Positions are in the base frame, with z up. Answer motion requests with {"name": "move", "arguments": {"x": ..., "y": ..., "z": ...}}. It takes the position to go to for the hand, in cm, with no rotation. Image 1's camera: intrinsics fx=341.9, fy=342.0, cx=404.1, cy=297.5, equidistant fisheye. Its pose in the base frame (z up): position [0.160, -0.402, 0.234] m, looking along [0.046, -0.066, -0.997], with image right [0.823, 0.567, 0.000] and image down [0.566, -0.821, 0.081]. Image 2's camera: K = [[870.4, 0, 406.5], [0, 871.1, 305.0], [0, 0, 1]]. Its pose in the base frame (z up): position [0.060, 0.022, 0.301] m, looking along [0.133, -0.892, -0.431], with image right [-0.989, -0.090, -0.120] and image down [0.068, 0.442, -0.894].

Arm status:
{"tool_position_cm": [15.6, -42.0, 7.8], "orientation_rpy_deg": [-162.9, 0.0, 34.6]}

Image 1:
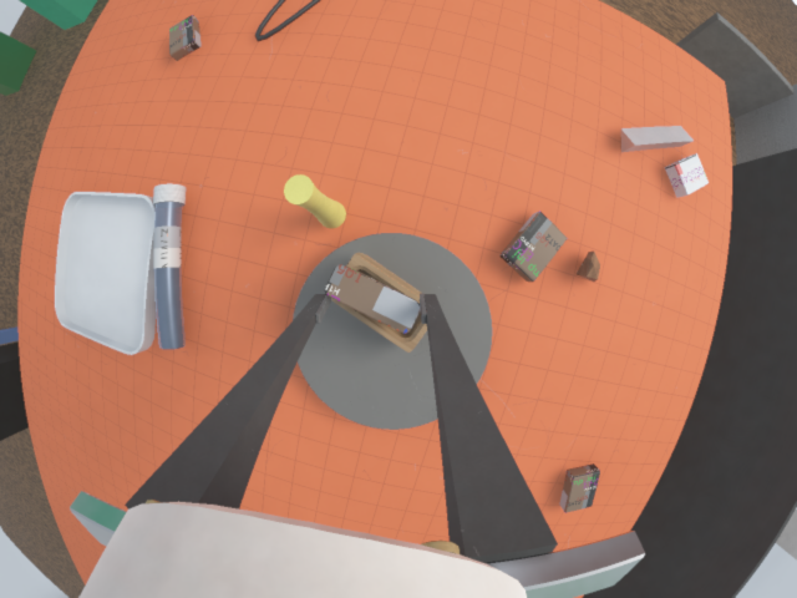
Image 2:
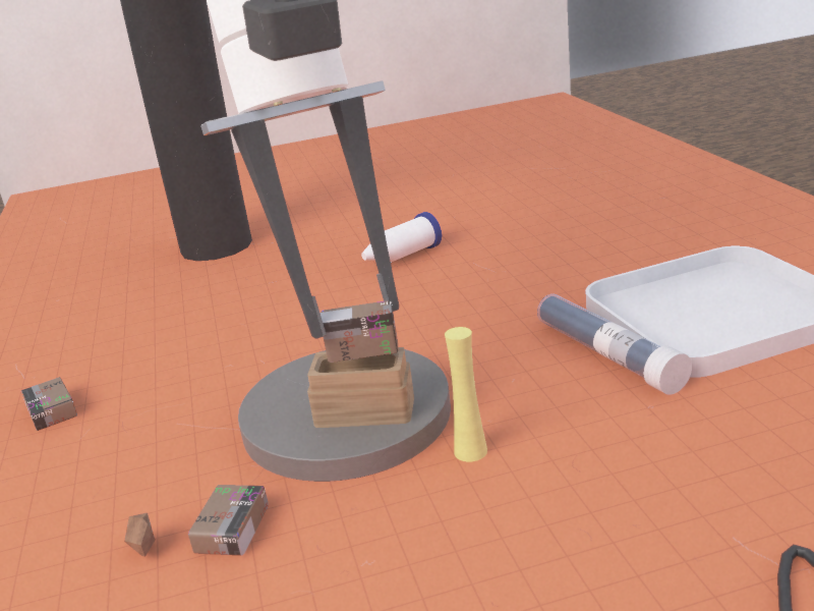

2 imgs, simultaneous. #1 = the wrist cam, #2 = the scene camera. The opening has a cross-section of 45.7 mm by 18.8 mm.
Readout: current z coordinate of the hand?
7.8 cm
